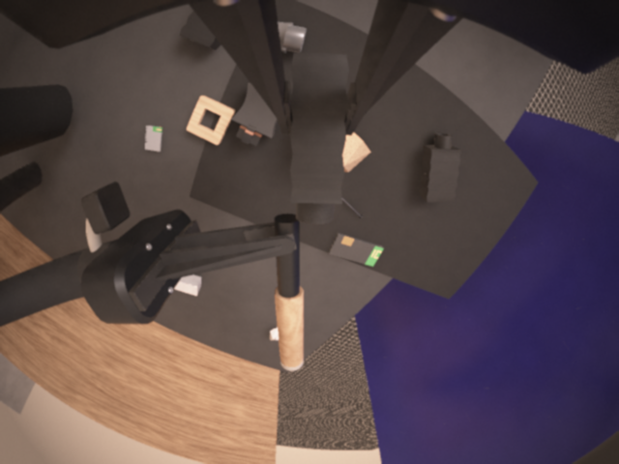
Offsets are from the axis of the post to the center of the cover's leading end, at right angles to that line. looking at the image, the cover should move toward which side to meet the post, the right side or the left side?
the left side
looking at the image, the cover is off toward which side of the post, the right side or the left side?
the right side
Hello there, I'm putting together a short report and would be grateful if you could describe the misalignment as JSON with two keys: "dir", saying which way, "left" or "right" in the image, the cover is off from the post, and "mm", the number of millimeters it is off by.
{"dir": "right", "mm": 17.2}
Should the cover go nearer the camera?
No
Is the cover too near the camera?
Yes
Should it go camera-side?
No.
